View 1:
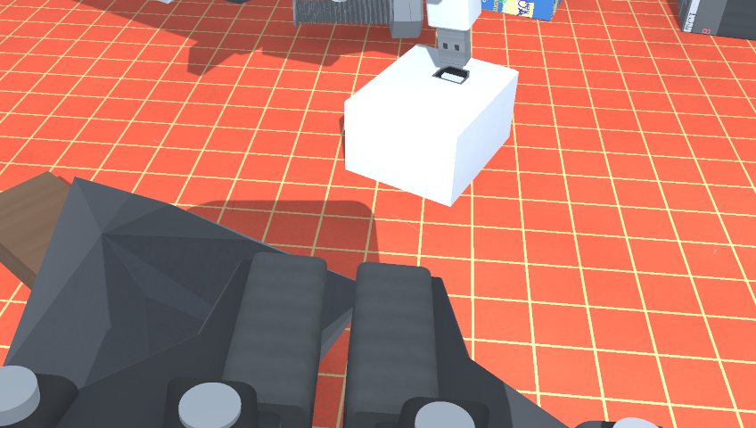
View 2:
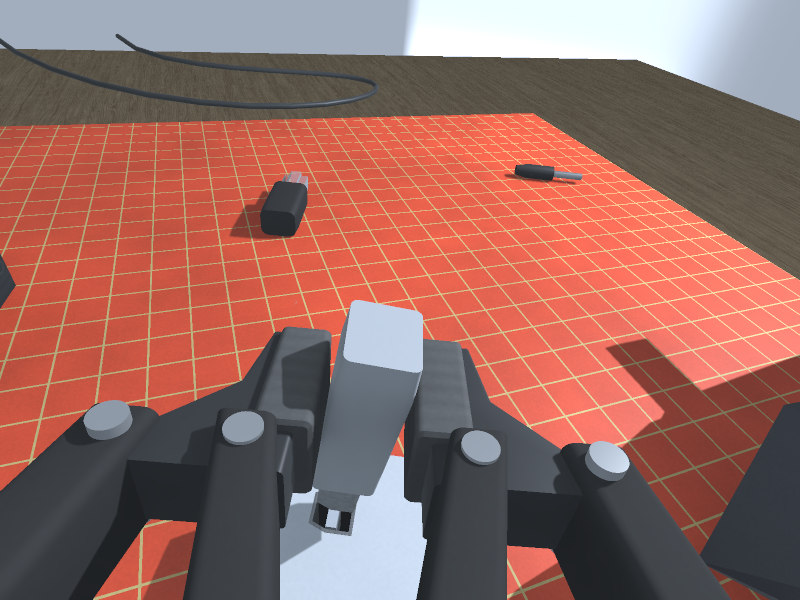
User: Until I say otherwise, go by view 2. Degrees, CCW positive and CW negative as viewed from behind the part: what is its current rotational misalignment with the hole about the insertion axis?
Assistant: 4°

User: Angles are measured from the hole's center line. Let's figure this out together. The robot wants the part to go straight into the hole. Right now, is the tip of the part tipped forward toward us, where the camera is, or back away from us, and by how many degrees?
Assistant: Back away from us, 6 degrees.

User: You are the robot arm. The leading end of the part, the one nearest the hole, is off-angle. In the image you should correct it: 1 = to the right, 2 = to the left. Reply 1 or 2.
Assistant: 1

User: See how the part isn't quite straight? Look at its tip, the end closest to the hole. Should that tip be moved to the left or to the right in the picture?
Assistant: Right

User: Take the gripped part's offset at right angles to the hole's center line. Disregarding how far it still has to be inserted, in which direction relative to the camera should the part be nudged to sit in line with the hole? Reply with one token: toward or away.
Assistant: toward

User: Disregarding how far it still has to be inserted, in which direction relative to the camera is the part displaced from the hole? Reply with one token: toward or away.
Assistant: away
